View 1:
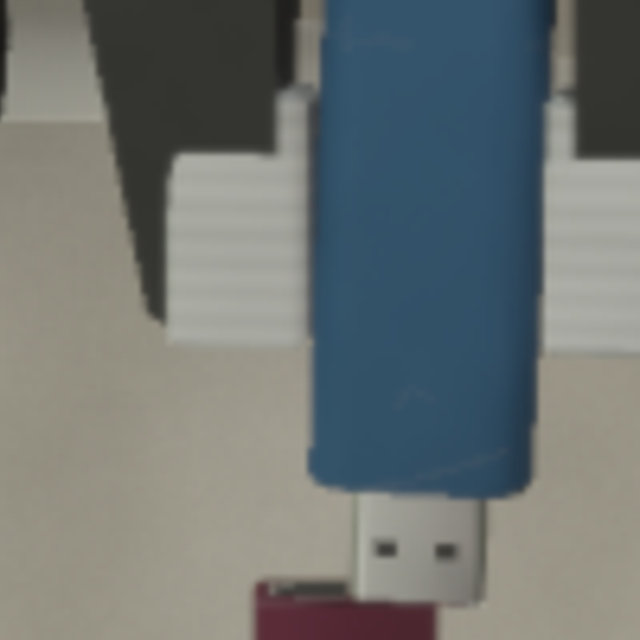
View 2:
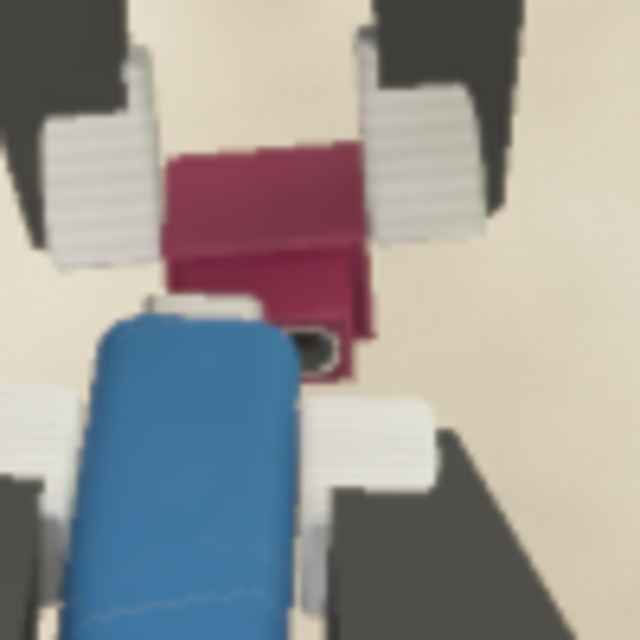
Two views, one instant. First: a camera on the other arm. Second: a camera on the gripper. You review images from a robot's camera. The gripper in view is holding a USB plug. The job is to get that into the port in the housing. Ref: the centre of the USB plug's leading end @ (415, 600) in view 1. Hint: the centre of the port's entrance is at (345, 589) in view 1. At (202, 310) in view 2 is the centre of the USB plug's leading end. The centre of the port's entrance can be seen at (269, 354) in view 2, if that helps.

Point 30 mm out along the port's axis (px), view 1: (345, 89)
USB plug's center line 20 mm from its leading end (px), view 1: (429, 264)
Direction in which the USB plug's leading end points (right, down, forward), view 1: [-0.03, 0.97, 0.24]
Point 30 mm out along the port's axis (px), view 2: (272, 602)
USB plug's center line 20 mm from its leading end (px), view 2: (187, 476)
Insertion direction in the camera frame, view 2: [0.03, -0.47, 0.88]
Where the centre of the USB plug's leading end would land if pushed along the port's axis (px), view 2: (202, 308)
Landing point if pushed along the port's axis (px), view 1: (415, 605)

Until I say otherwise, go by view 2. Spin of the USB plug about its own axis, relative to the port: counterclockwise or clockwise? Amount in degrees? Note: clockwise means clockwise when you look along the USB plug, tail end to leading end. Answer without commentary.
7° clockwise

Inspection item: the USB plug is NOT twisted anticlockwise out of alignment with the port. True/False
True

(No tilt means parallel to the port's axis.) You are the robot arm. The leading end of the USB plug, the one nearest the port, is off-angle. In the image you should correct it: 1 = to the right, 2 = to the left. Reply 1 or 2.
2

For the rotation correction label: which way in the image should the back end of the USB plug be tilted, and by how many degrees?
Right, 2°

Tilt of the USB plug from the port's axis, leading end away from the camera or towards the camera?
Towards

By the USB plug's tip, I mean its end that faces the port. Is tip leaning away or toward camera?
toward

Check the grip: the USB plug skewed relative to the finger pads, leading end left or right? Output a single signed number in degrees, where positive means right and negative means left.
2

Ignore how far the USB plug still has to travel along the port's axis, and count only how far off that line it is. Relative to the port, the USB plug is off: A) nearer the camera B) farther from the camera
A

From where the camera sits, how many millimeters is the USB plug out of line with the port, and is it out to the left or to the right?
4.5 mm, to the left
